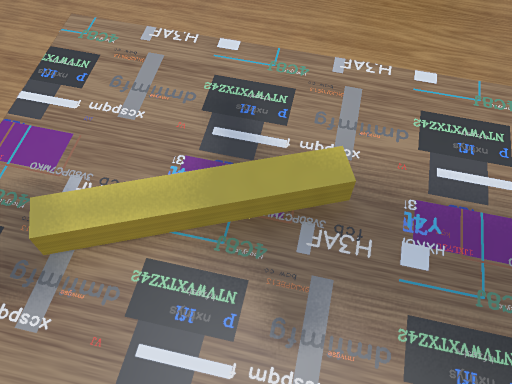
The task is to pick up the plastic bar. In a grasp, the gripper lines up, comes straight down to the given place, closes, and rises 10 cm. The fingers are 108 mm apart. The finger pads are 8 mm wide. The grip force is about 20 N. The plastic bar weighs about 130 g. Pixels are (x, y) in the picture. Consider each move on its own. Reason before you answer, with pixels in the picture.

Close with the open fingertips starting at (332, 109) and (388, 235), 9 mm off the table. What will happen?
Way in: clear.
Between the pads: nothing. They close 6 mm to the side of it.
Answer: The fingers miss it, and close on air.

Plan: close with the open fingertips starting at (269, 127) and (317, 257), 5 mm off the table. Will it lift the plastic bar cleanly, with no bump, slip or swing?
Way in: clear.
The fingers overlap it by 20 mm from their tips.
Width at the pads: 28 mm
Once gripped, the pads press on it head-on.
Weight: about 130 g
Center of mass: (197, 198), 65 mm horizontally from the middle of where it's gripped
The pads can hold that.
Answer: Yes

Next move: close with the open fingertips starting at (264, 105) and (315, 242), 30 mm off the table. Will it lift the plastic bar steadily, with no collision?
Way in: clear.
Between the pads: nothing. They close 6 mm short of it.
Answer: No.

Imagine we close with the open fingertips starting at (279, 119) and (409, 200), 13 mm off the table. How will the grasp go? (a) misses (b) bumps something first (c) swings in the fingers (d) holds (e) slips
Way in: clear.
The fingers overlap it by 12 mm from their tips.
They meet a corner or a slope.
That's too steep for friction to hold.
Answer: e

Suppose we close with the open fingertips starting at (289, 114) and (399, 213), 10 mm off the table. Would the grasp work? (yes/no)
Way in: clear.
The fingers overlap it by 15 mm from their tips.
They only catch its edge, so the first finger pushes it aside.
Answer: no

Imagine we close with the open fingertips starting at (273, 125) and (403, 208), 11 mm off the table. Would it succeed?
Way in: clear.
The fingers overlap it by 13 mm from their tips.
They meet a corner or a slope.
That's too steep for friction to hold.
Answer: No.
